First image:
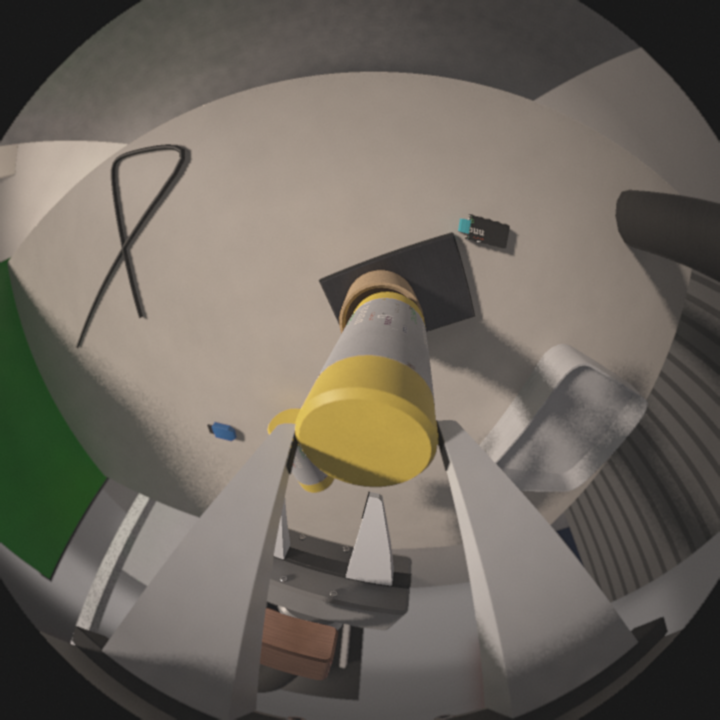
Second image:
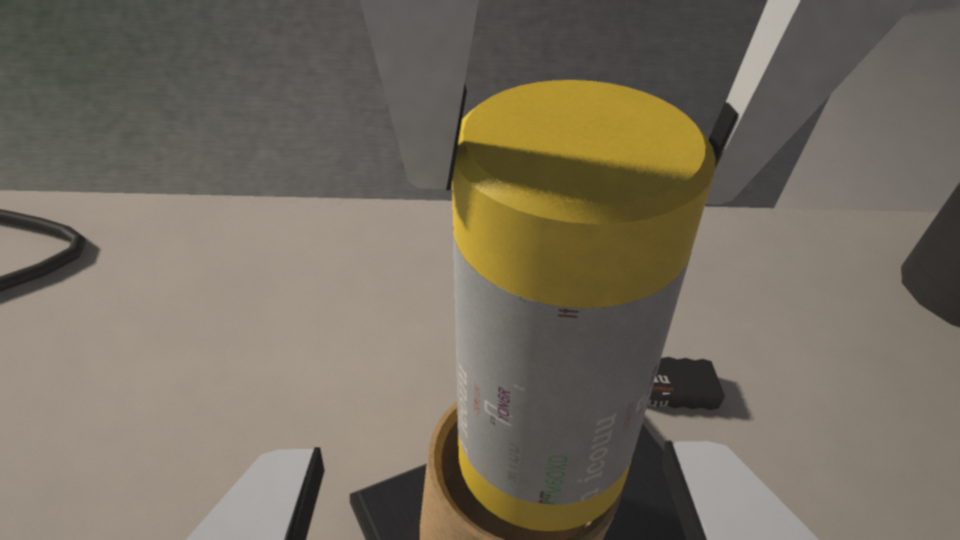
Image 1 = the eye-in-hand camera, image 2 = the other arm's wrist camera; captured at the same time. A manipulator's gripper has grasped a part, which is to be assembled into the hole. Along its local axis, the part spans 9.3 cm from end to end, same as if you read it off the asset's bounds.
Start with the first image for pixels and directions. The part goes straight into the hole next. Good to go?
Not yet. Tilt the part's rear end 6° to the right, pivoting on its leading end. Move the part 3.7 mm to the left and 0.8 mm toward the viewer. Then guide it straight in.
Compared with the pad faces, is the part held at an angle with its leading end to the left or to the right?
right
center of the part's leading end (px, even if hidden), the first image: (388, 326)
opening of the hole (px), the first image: (381, 324)
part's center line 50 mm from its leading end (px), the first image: (379, 372)
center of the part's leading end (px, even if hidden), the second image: (542, 455)
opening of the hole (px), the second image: (526, 459)
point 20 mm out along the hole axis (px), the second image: (539, 412)
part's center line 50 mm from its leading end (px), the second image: (559, 319)
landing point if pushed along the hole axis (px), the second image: (540, 460)
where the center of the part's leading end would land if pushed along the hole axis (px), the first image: (388, 325)
